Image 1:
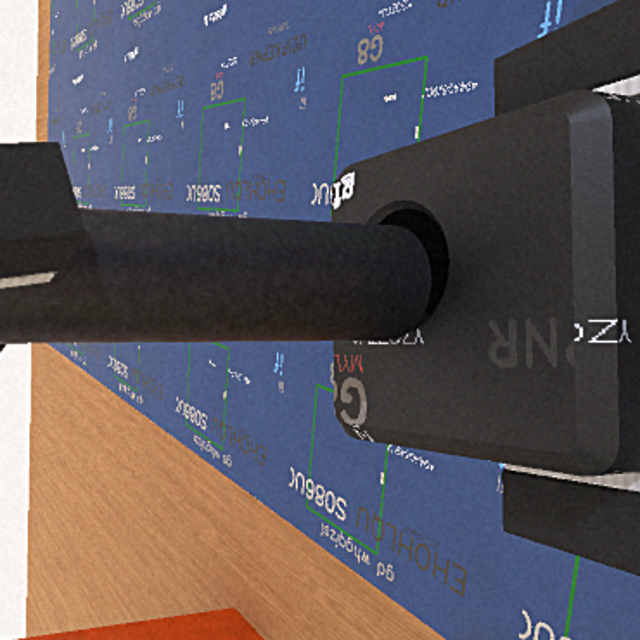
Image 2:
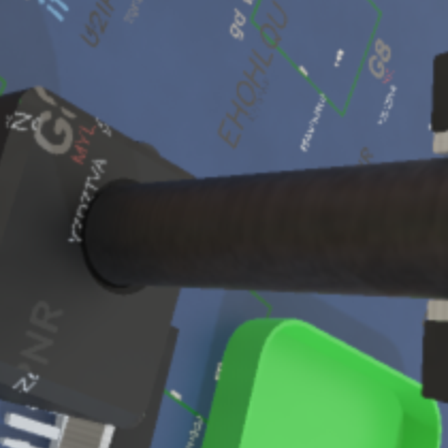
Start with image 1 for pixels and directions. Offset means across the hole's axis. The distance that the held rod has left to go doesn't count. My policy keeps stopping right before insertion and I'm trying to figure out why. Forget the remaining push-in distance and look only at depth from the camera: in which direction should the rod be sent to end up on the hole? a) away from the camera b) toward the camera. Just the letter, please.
a
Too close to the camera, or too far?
Too close.
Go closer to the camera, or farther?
Farther.
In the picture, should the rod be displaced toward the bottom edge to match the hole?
No
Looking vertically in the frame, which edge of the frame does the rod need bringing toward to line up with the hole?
The top edge
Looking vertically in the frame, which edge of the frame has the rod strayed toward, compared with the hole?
The bottom edge
